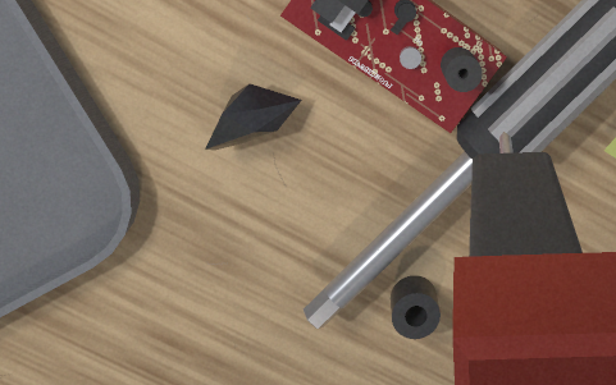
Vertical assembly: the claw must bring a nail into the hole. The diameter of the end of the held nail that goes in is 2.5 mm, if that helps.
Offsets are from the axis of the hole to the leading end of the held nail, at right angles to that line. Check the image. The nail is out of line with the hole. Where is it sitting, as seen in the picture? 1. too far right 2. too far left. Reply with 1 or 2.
1

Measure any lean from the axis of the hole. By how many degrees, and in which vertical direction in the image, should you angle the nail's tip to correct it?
7° down

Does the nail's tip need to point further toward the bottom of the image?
Yes

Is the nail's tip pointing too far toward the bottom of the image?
No

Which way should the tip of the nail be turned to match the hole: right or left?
Left
